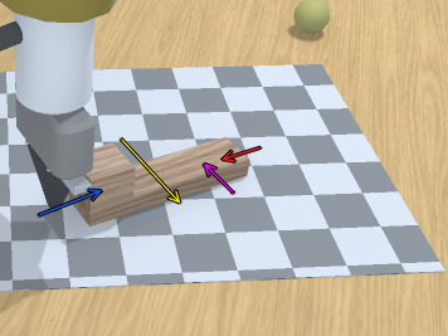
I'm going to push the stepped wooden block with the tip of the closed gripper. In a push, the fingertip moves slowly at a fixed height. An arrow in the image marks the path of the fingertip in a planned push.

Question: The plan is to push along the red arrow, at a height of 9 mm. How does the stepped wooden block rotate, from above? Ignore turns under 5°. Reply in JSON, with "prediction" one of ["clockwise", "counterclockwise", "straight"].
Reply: {"prediction": "straight"}
